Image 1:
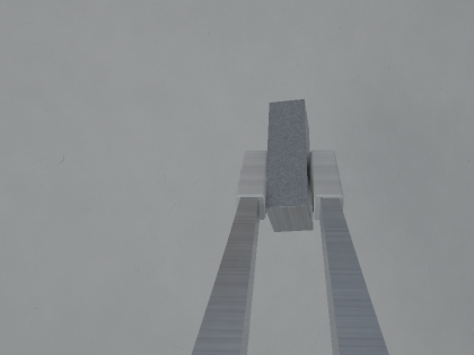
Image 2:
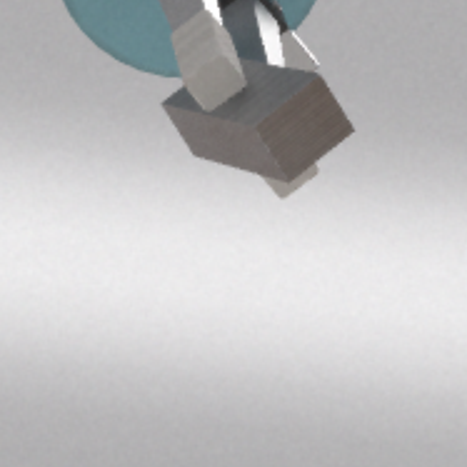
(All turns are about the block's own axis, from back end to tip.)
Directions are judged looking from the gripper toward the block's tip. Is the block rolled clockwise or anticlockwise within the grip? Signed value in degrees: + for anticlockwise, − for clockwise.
8
